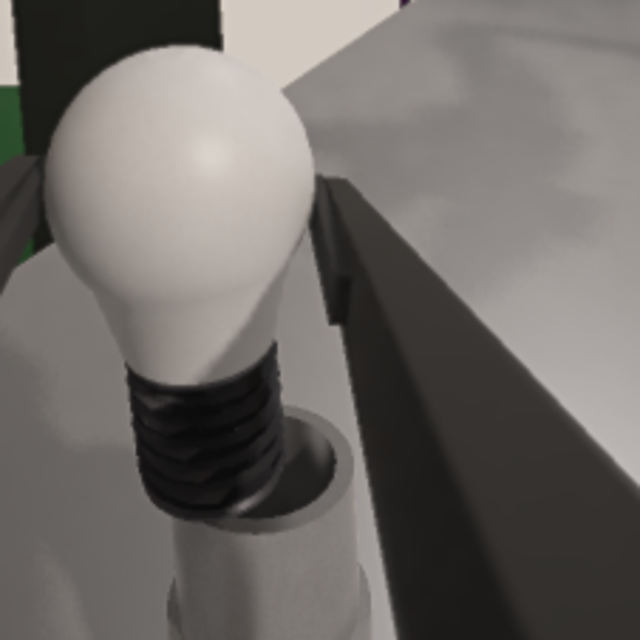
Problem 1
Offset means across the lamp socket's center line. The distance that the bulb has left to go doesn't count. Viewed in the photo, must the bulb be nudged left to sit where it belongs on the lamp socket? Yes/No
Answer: No
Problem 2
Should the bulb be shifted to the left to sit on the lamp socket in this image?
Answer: No
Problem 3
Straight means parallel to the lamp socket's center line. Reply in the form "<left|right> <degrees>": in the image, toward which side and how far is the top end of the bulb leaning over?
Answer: left 2
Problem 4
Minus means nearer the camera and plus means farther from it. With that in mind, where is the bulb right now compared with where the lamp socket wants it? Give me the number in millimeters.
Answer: -6 mm
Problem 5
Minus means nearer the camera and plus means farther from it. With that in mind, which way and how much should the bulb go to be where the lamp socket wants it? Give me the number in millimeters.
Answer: +6 mm
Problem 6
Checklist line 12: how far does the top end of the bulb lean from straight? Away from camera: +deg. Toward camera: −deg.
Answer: -6°
